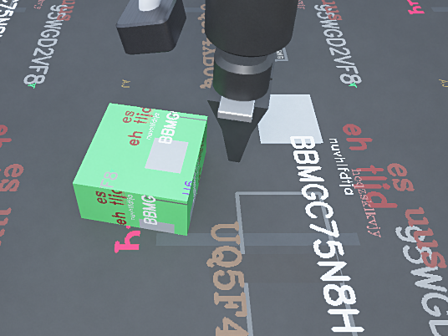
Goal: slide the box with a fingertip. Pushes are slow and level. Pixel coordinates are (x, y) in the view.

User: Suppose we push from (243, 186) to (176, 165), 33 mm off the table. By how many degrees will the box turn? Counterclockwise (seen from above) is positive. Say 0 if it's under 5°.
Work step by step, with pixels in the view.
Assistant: In the view, it goes mostly left.
The center of mass is at (146, 165). Projected to the push's height, it's at (145, 156).
The push's line passes through the center of mass.
Pushing left, through the center of mass, slides it with almost no turn.
Answer: 0
